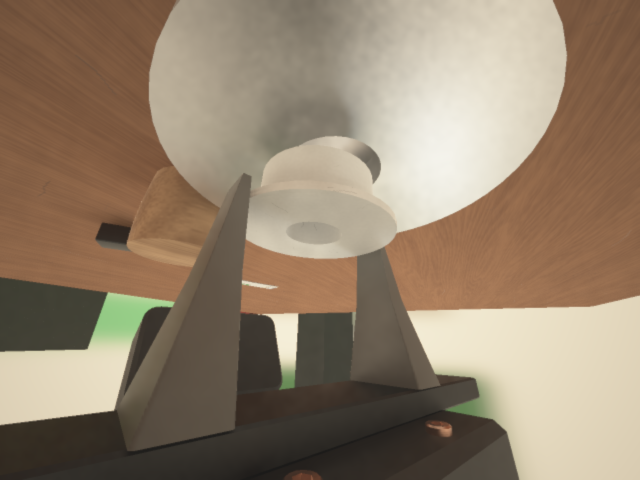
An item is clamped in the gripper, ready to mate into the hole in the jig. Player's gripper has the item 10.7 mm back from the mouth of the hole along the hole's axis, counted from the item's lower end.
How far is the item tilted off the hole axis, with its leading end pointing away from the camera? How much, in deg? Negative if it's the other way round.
-0.3

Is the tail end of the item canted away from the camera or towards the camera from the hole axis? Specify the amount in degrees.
0.3° away

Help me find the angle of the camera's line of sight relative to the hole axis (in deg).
51.9

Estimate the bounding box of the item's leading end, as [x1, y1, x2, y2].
[263, 145, 372, 211]

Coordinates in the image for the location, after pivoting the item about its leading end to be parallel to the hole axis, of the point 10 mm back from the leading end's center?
(316, 212)

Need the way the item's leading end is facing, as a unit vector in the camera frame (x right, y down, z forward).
[0.06, -0.92, 0.38]

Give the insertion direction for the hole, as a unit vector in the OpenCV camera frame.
[0.02, -0.92, 0.38]

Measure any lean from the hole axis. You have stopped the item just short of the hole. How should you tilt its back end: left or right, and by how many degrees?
Right, 2.1°

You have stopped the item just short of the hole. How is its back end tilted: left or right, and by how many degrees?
Left, 2.1°

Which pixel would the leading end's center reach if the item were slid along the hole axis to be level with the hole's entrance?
(318, 158)

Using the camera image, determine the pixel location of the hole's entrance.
(332, 173)

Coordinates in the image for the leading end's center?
(317, 184)

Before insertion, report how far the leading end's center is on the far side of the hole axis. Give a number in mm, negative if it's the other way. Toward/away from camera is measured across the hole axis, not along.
-7.8

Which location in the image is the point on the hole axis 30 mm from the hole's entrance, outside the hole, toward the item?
(332, 249)

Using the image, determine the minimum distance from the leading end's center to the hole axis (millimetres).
9.3
